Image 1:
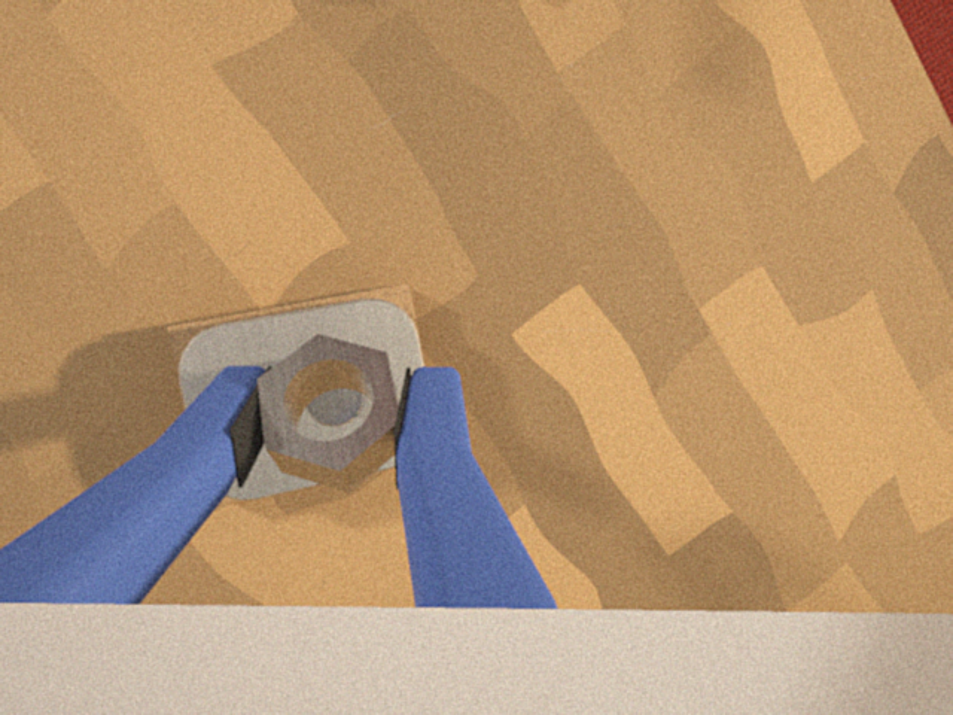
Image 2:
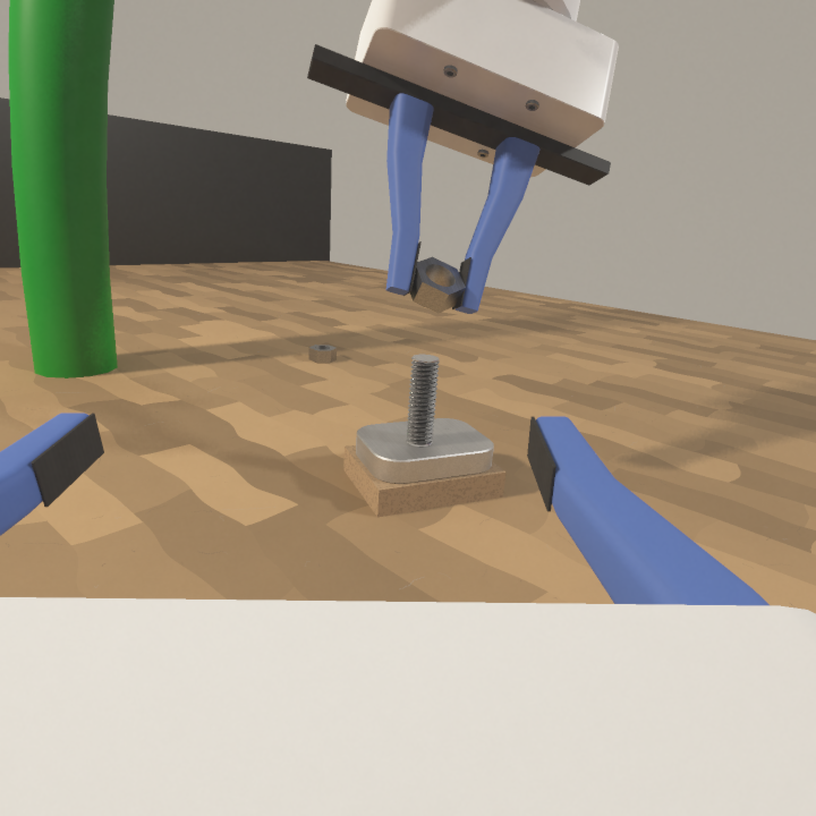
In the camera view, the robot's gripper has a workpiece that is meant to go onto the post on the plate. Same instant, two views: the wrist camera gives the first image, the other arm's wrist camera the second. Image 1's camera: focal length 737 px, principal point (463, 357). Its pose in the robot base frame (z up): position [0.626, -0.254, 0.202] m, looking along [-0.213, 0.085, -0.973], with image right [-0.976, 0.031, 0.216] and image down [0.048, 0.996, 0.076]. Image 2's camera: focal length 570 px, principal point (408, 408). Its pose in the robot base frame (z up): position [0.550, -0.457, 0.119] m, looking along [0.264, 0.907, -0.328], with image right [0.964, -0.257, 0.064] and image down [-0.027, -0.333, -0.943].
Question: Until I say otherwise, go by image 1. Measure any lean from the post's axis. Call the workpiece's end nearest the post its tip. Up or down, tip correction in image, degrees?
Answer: Up 32°

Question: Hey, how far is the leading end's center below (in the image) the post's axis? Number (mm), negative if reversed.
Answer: +1.3

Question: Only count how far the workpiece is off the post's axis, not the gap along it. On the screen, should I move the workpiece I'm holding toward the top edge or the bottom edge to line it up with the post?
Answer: top

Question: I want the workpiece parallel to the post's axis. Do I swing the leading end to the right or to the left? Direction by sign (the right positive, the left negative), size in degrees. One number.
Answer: -11

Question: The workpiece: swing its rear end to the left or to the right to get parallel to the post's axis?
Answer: Right

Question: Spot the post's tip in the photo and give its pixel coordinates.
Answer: (334, 396)

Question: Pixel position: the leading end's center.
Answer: (339, 426)

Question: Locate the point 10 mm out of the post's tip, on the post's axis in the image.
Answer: (336, 404)

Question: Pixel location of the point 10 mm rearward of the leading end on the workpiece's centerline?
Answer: (328, 399)

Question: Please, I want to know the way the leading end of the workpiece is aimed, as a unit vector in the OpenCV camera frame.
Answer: [0.01, 0.47, 0.88]

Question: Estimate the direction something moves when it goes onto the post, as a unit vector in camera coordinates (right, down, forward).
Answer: [-0.22, -0.08, 0.97]

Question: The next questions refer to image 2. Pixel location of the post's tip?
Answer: (425, 357)

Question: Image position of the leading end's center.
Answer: (430, 294)

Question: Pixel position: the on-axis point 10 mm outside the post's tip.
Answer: (427, 333)

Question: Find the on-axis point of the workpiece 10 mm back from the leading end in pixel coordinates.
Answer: (440, 275)

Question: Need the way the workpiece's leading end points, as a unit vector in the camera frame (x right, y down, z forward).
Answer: [-0.36, 0.60, 0.71]

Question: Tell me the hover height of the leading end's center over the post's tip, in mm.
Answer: 25.9

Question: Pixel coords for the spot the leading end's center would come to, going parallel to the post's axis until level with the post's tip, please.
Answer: (425, 356)

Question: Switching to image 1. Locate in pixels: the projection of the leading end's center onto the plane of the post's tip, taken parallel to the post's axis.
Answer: (332, 403)
